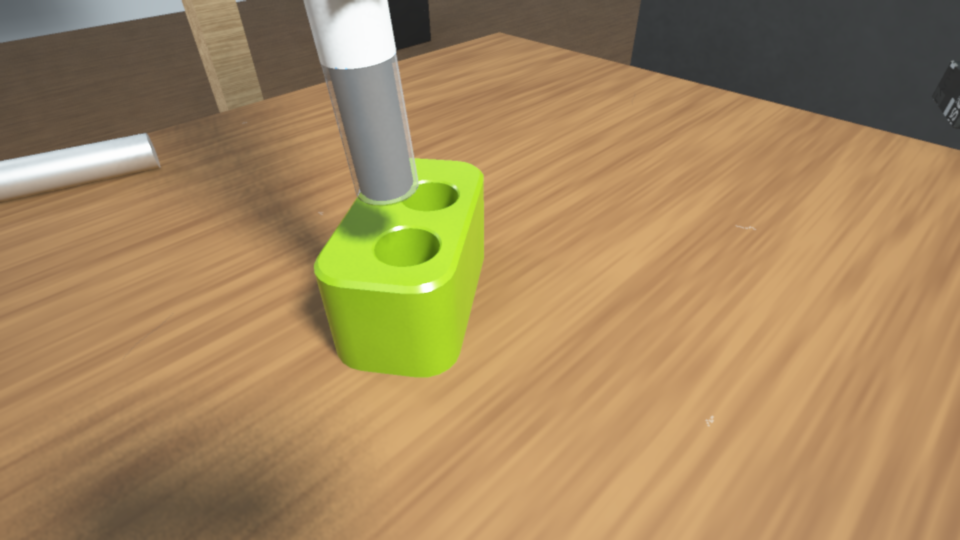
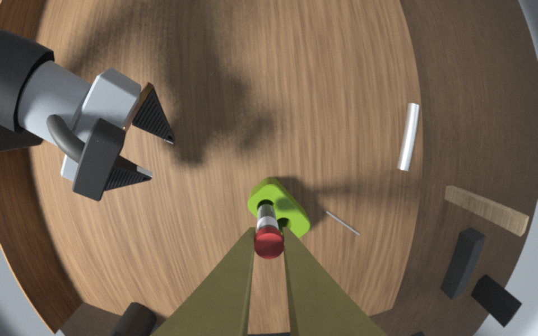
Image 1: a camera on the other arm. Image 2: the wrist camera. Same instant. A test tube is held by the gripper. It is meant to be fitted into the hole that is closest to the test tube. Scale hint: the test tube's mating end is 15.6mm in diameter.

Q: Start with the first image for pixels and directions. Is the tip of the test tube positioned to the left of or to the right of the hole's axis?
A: left

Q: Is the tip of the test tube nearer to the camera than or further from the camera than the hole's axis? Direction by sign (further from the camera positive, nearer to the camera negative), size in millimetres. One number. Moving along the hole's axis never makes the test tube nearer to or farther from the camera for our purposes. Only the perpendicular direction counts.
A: -1.4

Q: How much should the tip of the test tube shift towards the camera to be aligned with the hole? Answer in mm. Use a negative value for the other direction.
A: -1.4

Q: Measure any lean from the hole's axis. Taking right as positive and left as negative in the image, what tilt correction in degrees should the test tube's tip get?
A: -4°

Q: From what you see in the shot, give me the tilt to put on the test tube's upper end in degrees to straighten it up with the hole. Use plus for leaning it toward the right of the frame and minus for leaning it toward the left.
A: 4°
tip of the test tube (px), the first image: (388, 190)
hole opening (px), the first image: (406, 245)
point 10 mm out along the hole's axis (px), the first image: (403, 214)
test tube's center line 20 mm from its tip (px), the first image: (371, 113)
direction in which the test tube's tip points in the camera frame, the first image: [0.07, 0.76, 0.65]
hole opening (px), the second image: (266, 207)
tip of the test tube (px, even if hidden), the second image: (266, 211)
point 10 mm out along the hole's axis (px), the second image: (266, 211)
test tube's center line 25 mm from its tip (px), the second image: (267, 221)
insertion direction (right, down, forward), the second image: [-0.02, -0.18, 0.98]
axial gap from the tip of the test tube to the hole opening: 18.3 mm
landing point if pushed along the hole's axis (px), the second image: (266, 204)
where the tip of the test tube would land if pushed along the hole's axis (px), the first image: (396, 249)

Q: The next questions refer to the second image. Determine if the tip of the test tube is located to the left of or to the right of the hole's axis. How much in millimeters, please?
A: 0.2 mm right
